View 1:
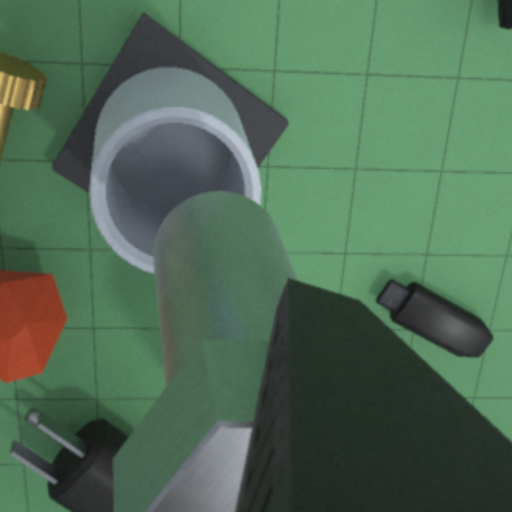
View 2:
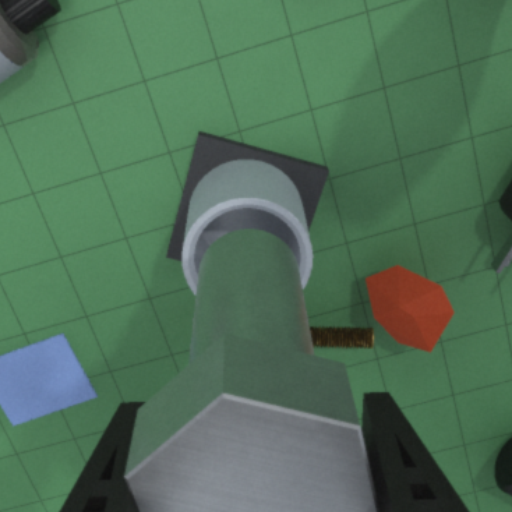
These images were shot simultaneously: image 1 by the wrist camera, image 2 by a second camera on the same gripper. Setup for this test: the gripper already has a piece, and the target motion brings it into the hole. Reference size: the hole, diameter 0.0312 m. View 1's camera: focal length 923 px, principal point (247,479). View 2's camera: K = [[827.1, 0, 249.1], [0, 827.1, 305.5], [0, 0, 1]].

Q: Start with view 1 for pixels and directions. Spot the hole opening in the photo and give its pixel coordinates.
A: (176,197)

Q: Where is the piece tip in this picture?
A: (216,251)

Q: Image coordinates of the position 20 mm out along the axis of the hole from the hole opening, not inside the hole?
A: (180,229)

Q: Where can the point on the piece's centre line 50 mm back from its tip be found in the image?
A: (246,372)

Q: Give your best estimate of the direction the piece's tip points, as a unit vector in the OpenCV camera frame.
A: [-0.12, -0.58, 0.80]

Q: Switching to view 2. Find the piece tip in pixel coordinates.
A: (248,273)

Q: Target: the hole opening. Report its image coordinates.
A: (247,260)

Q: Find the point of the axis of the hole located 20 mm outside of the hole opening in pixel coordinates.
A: (248,289)

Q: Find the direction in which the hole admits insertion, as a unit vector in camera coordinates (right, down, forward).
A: [-0.02, -0.44, 0.90]

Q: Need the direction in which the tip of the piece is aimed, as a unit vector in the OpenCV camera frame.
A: [-0.02, -0.42, 0.91]

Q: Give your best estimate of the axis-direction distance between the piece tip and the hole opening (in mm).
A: 26.1 mm

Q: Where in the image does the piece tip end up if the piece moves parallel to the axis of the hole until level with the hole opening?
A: (247,236)

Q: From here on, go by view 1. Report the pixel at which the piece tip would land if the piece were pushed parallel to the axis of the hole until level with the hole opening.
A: (208,207)

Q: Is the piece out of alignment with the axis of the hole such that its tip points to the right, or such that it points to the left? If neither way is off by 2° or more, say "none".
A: none

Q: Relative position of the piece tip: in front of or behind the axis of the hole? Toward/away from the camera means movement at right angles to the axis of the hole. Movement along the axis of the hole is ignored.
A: Behind

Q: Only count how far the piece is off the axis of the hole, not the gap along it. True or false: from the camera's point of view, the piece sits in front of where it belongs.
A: False

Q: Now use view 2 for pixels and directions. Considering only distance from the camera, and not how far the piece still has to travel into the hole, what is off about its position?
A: It is too close to the camera

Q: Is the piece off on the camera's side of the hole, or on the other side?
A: the camera's side
